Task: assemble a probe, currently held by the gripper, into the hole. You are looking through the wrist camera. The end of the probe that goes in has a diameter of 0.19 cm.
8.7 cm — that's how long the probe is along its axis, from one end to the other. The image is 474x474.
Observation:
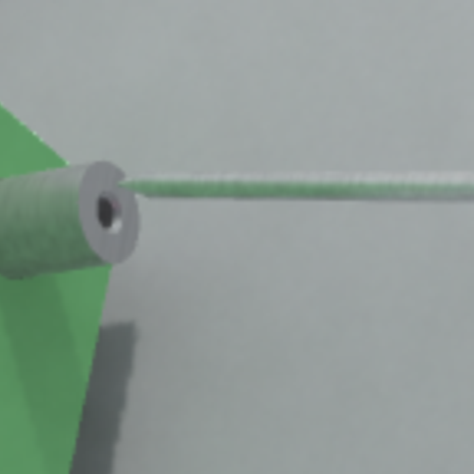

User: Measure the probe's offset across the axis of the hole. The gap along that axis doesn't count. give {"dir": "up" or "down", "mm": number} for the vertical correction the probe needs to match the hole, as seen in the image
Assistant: {"dir": "down", "mm": 1.8}

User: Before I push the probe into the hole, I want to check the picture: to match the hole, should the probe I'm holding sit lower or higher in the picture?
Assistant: lower

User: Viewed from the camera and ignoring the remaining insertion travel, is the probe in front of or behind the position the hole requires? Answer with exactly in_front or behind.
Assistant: in_front

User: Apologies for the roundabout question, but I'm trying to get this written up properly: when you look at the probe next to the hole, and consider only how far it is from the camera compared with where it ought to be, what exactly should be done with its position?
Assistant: Move it farther from the camera

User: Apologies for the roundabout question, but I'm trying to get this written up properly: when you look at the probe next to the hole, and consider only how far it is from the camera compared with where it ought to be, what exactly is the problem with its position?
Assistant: It's too close to the camera

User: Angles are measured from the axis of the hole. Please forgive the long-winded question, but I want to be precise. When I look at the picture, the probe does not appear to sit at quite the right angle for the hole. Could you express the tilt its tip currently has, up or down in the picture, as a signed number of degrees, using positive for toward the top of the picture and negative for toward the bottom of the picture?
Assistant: +8.2°

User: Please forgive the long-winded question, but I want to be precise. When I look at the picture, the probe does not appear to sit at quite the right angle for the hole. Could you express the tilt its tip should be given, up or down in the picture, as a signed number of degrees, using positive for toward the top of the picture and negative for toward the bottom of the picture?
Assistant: -8.2°

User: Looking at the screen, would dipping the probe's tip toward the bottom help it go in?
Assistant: Yes

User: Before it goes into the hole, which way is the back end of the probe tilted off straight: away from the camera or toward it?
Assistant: The back end is tilted 6.2° toward the camera.

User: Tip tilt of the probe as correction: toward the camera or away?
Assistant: As correction, the tip should be tilted 6.2° toward the camera.
